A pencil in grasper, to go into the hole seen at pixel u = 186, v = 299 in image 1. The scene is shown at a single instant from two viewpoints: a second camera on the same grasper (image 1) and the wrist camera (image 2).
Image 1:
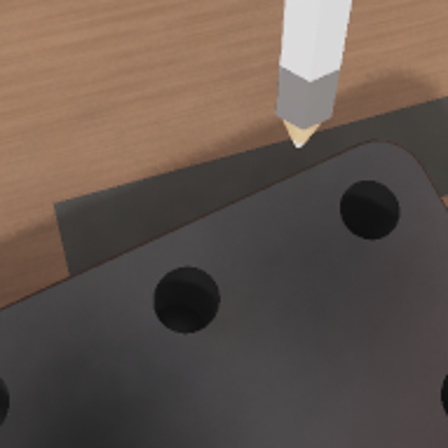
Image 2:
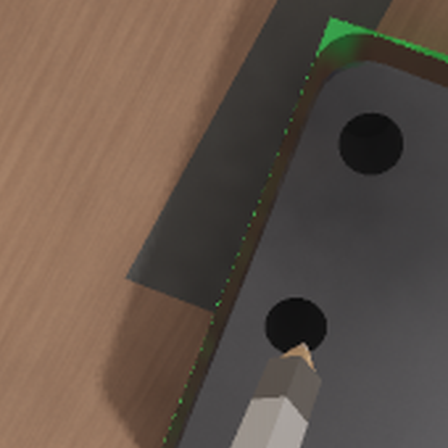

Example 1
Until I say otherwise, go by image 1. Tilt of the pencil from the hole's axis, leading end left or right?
right
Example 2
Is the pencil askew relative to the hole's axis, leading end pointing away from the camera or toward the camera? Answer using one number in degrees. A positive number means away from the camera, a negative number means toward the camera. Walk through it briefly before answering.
Leading end at (298, 145)
30 mm back along its center line: (314, 20)
If it were straight, that would be at (341, 46)
The difference has a component of 16.1 px away from the camera
At about 7.61 px/mm, that's 16.1 / 7.61 = 2.1 mm
Its rear end leans asin(2.1 / 30) = 4° that way, so its leading end points toward the camera
Final answer: -4
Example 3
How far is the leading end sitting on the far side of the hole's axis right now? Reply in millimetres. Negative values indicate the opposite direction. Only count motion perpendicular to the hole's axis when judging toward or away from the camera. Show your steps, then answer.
Image 1: leading end at (298, 145), hole at (186, 299)
Image 2: leading end at (303, 346), hole at (295, 326)
Let g be the gap along the axis, d the offset away from image 1's camera, and s the offset to the right in image 1
s ≈ 7.1 mm
In image 1 it looks 23.1 mm out along the axis: 0.26 g + 0.96 d - 0.07 s = 23.1
In image 2 it looks 2.6 mm out along the axis: 0.4 g - 0.84 d - 0.37 s = 2.6
Solving: g = 41.2 mm, d = 13.4 mm
Final answer: 13.4
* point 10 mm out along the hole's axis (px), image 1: (192, 281)
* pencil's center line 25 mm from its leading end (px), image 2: (271, 432)
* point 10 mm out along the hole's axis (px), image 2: (295, 352)
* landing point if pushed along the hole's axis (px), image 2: (304, 242)
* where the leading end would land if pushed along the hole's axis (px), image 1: (257, 237)
